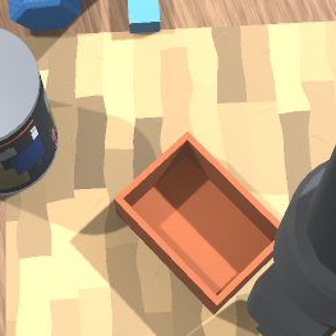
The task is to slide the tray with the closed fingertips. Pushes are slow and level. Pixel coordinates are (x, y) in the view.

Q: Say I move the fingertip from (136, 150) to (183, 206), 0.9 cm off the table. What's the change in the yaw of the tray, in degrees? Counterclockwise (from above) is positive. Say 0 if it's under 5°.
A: 0
